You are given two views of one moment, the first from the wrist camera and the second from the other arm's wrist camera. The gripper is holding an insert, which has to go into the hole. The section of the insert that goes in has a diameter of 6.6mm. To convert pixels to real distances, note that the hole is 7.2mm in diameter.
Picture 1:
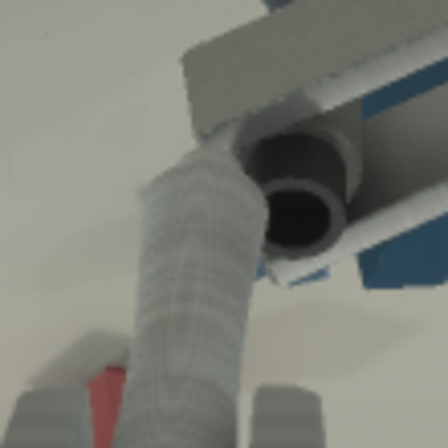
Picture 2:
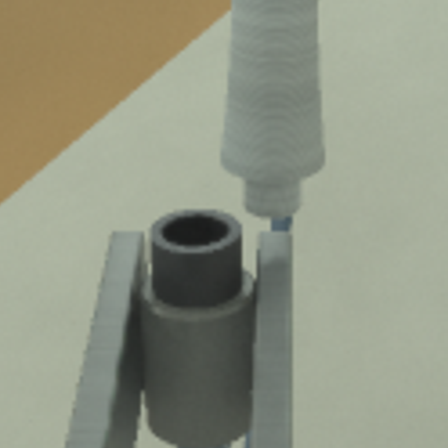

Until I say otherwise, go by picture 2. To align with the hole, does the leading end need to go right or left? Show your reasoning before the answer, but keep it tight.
Leading end at [272, 205], hole at [195, 229]
Gap along the axis ≈ 0.2 mm
Pushed straight in, it lands at [272, 207]
Its miss has a component of 77.0 px right
Scale that way ≈ 9.02 px/mm
Offset = 77.0 / 9.02 = 8.5 mm
=> left
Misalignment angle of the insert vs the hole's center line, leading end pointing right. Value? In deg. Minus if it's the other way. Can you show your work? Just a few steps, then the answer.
Leading end at [272, 205]
20 mm back along its center line: [274, 38]
If it were straight, that would be at [269, 38]
The difference has a component of 4.8 px right
At about 9.32 px/mm, that's 4.8 / 9.32 = 0.5 mm
Its back end leans asin(0.5 / 20) = 1° that way, so its leading end points left
=> -1
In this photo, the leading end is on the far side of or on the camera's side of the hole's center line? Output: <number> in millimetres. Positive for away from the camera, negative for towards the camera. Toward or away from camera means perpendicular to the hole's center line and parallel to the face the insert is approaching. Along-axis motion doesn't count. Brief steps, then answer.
Picture 2: leading end at [272, 205], hole at [195, 229]
Picture 1: leading end at [209, 173], hole at [293, 219]
Let g be the gap along the axis, d the offset away from picture 2's camera, and s the offset to the right in picture 2
s ≈ 8.5 mm
In picture 2 it looks 2.2 mm out along the axis: 0.88 g + 0.47 d - 0.02 s = 2.2
In picture 1 it looks -8.1 mm across the axis (right is positive): -0.88 d - 0.48 s = -8.1
Solving: g = 0.3 mm, d = 4.6 mm
=> 4.6
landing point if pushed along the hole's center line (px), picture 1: [209, 171]
